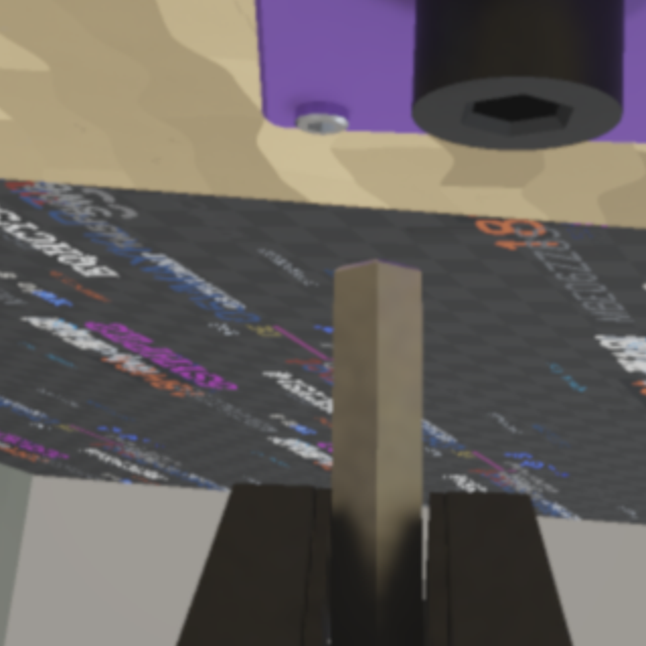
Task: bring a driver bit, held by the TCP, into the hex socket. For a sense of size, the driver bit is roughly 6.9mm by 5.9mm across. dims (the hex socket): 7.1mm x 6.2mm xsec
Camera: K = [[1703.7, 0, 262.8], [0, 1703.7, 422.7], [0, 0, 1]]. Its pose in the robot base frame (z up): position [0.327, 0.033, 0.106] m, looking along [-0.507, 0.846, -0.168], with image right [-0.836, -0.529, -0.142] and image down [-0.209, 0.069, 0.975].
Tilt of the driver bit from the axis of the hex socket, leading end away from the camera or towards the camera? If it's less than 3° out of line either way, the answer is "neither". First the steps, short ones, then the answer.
If it were straight, the driver bit would be seen about 75° from end-on
It's seen about 68° from end-on
Its back end leans 75 - 68 = 7° towards the camera, so its leading end points away from the camera
So: Away
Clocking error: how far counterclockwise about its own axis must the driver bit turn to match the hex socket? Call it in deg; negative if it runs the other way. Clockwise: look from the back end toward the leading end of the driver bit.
-2
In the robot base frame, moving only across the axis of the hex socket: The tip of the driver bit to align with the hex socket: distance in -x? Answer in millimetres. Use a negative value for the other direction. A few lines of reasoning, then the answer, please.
Move right ≈ 9.4 mm, along [-0.79, -0.61, -0.09]
Move away from the camera ≈ 5.9 mm, along [-0.61, 0.79, -0.01]
x: 9.4 × -0.79 + 5.9 × -0.61 = -11.0 mm
So: 11.0
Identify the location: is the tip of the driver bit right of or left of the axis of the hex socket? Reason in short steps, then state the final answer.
Leading end at (377, 275), hex socket at (516, 116)
Gap along the axis ≈ 13.9 mm
Pushed straight in, it lands at (385, 84)
Its miss has a component of 131.5 px left
Scale that way ≈ 13.98 px/mm
Offset = 131.5 / 13.98 = 9.4 mm
So: Left
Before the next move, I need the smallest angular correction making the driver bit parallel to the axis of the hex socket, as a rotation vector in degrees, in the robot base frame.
[-7, -3, -1]
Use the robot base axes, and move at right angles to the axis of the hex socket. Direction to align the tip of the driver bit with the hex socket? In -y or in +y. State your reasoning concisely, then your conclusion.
Move right ≈ 9.4 mm, along [-0.79, -0.61, -0.09]
Move away from the camera ≈ 5.9 mm, along [-0.61, 0.79, -0.01]
y: 9.4 × -0.61 + 5.9 × 0.79 = -1.1 mm
So: -y
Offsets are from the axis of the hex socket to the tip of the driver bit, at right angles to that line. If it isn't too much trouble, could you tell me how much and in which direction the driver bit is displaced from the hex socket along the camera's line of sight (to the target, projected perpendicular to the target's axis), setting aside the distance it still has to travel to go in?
5.9 mm toward the camera
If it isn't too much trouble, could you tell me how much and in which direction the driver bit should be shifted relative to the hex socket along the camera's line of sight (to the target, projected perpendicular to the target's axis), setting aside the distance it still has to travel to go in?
5.9 mm away from the camera
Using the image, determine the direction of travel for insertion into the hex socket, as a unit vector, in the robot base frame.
[0.08, 0.05, -1.00]
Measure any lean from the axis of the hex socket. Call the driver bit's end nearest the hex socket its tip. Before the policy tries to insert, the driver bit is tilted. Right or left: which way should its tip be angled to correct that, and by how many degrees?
Right, 2 degrees
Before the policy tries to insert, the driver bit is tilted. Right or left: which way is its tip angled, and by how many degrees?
Left, 2 degrees
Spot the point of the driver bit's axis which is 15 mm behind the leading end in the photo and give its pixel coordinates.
(376, 484)
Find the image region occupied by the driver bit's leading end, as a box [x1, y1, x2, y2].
[340, 259, 415, 290]
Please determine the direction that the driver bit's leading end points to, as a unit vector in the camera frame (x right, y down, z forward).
[0.02, -0.95, 0.30]
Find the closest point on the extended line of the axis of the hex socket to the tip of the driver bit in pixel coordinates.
(510, 300)
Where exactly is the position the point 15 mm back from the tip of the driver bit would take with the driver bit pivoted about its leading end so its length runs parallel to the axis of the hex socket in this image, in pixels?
(368, 490)
